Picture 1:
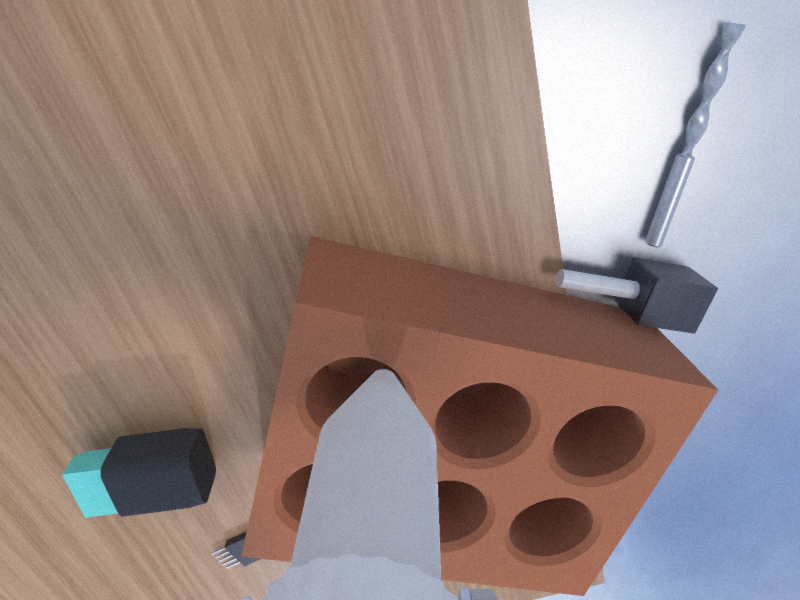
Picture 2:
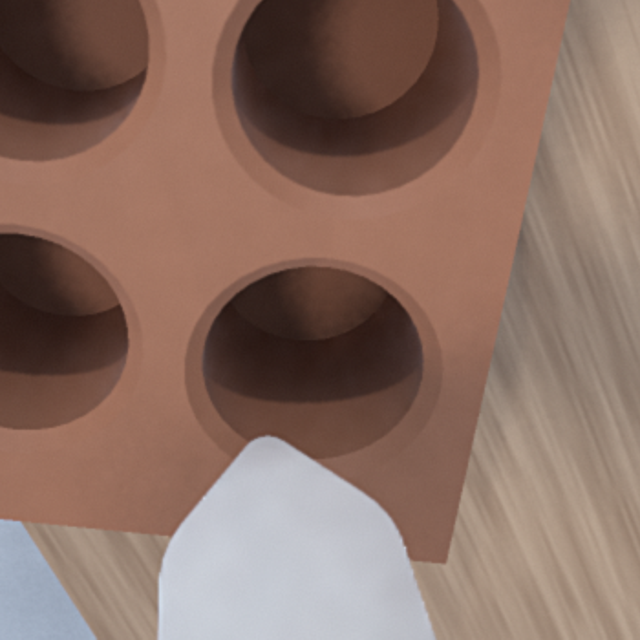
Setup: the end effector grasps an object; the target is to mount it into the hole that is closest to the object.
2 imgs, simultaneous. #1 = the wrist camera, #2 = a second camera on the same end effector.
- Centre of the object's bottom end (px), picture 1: (383, 379)
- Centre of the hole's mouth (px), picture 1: (356, 404)
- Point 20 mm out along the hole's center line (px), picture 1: (356, 460)
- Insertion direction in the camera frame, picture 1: [-0.07, -0.46, 0.89]
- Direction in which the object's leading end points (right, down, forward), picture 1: [0.03, -0.50, 0.86]
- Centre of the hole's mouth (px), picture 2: (313, 375)
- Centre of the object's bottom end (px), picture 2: (266, 459)
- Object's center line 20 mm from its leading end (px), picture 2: (282, 567)
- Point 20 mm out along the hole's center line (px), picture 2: (318, 480)
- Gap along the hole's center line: 2.3 mm
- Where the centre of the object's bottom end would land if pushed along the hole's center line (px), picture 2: (267, 447)
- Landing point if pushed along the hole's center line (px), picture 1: (383, 373)
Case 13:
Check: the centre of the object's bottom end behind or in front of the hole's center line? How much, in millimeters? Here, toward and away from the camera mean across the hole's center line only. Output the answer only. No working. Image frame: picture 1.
9.2 mm in front
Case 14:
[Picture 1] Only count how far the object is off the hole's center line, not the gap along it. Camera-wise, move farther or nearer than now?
Farther
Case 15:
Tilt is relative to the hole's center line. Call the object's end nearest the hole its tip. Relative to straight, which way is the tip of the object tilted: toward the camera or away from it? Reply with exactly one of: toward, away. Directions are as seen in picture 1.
toward
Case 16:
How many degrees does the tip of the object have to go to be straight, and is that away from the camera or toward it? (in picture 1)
3°, away from the camera
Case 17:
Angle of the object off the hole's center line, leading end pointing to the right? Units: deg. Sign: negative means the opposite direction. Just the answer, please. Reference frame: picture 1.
6
